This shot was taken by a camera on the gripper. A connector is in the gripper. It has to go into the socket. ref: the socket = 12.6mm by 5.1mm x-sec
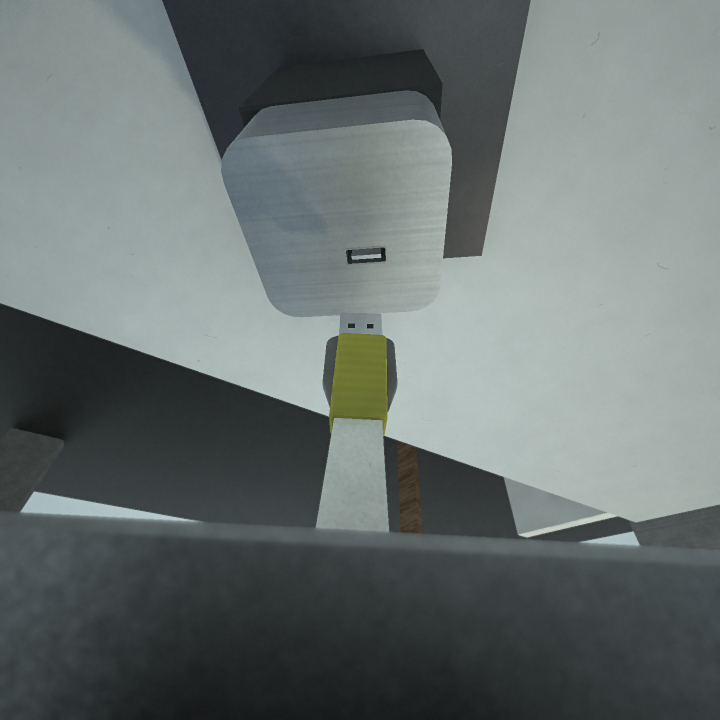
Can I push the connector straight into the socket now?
No. Twist the connector 8° anticlockwise, as seen from its rear end. Move the connector 0.8 mm to the right and 7.3 mm nearer to the camera. Then push it straight in.
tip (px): [360, 318]
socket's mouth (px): [366, 255]
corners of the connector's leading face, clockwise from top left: [340, 311], [381, 313], [380, 324], [340, 323]
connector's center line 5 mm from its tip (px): [360, 330]
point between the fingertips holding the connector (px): [360, 372]
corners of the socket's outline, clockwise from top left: [345, 250], [385, 247], [386, 261], [347, 263]
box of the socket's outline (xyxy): [345, 247, 386, 263]
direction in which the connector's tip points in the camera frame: [0.01, -0.76, 0.65]
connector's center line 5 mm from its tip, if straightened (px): [360, 330]
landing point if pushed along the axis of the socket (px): [362, 274]
